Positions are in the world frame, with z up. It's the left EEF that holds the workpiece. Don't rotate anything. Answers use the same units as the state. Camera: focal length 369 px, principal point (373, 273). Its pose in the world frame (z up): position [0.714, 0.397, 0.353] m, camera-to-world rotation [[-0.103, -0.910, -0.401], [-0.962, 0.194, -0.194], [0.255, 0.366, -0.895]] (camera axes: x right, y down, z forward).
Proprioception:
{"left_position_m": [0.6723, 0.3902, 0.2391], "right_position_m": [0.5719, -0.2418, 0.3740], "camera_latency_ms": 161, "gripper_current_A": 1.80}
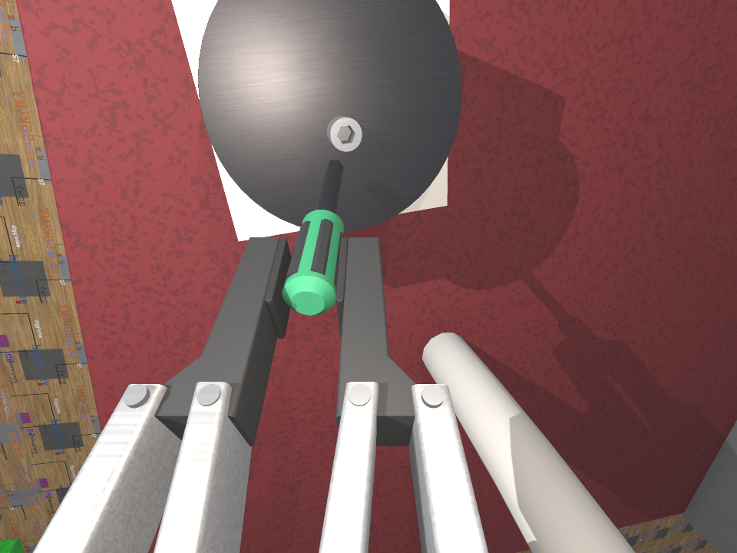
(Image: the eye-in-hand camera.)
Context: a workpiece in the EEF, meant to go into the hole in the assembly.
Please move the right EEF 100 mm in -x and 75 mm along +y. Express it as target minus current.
[-0.1000, 0.0750, 0.0000]
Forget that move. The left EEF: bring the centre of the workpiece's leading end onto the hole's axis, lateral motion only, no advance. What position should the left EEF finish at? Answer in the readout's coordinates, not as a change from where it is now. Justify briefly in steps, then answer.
Now at [0.6723, 0.3902, 0.2391]
Move by [0.0128, -0.0082, 0.0010]
x: 0.6723 + 0.0128 = 0.6851
y: 0.3902 - 0.0082 = 0.3820
z: 0.2391 + 0.0010 = 0.2401
Answer: [0.6851, 0.3820, 0.2401]
